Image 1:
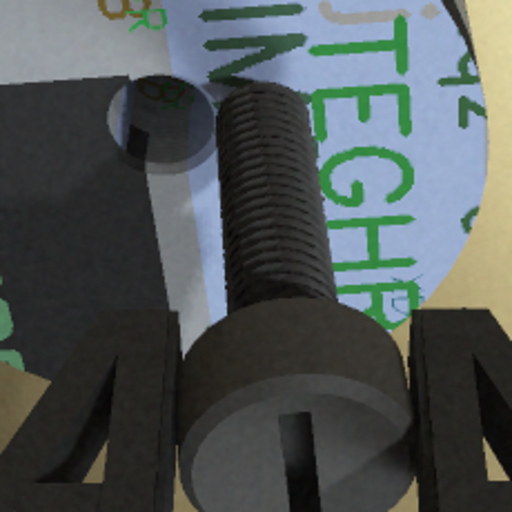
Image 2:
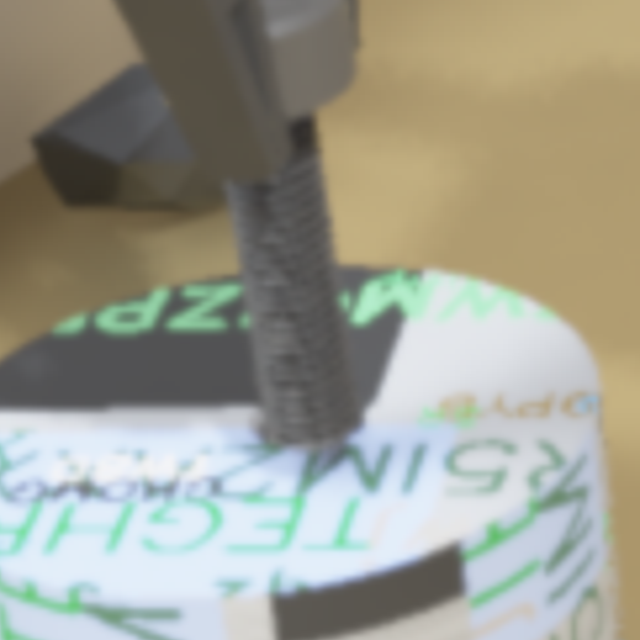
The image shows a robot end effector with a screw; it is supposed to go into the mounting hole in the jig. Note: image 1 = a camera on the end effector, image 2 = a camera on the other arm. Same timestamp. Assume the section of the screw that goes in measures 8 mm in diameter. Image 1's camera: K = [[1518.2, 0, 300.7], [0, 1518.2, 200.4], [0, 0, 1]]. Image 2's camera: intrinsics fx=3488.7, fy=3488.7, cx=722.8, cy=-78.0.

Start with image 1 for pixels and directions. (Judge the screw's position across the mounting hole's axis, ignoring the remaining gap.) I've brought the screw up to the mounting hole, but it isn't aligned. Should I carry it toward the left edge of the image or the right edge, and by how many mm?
The left edge, 8.5 mm
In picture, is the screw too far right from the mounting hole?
Yes
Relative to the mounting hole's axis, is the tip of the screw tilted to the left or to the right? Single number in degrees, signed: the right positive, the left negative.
-4
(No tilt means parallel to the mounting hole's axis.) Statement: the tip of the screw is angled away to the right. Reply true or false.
false
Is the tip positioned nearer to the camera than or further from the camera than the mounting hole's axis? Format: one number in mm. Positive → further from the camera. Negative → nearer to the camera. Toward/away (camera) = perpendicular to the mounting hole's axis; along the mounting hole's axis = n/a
-4.0
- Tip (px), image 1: [262, 119]
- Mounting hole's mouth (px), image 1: [160, 124]
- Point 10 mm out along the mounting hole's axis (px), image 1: [152, 193]
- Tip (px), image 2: [314, 427]
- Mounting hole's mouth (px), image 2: [311, 417]
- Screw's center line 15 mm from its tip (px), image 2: [289, 268]
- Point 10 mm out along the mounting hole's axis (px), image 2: [297, 311]
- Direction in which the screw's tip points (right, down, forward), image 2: [0.08, 0.91, 0.42]
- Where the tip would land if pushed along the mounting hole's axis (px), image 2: [319, 471]
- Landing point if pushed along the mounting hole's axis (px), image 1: [262, 92]
